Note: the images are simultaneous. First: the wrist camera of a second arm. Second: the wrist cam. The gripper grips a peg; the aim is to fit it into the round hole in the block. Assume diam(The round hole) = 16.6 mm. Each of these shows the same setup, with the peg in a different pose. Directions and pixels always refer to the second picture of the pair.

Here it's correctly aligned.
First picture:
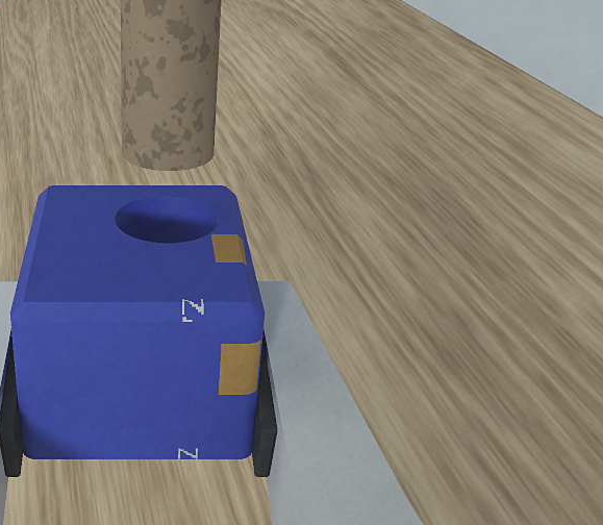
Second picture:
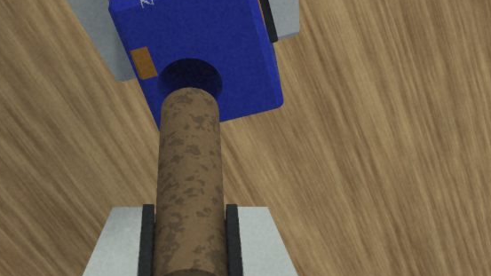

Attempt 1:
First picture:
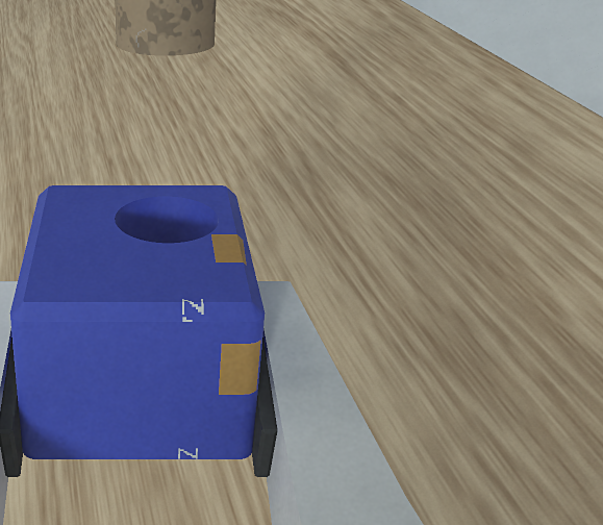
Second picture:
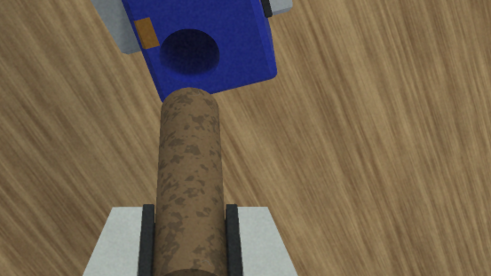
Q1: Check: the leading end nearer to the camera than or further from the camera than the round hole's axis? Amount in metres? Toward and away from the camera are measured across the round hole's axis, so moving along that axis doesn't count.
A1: 0.000 m

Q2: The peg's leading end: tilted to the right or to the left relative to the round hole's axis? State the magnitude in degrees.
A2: left, 1°

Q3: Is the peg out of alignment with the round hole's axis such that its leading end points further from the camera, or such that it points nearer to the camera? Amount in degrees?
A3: nearer, 1°

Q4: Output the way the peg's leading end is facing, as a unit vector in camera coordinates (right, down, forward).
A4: [-0.01, -0.65, 0.76]

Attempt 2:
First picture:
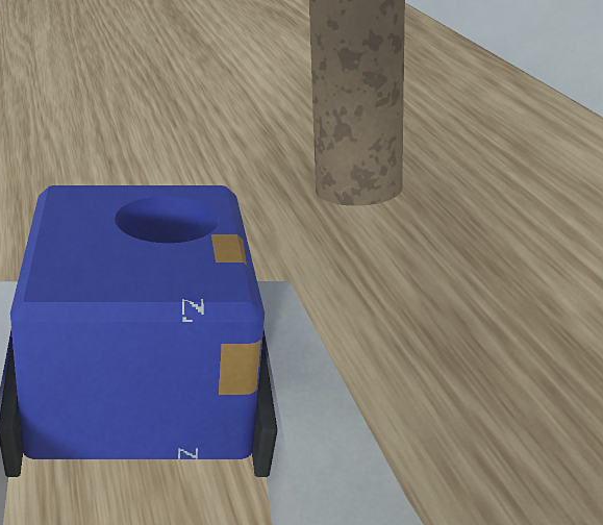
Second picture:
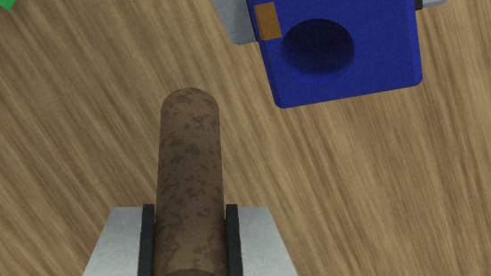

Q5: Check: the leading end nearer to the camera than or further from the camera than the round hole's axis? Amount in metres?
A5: further, 0.020 m

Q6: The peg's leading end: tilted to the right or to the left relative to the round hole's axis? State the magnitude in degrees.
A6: left, 8°

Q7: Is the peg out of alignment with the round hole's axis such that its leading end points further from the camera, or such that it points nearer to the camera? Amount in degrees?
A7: 0°

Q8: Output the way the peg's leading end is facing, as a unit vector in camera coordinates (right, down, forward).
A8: [-0.01, -0.65, 0.76]
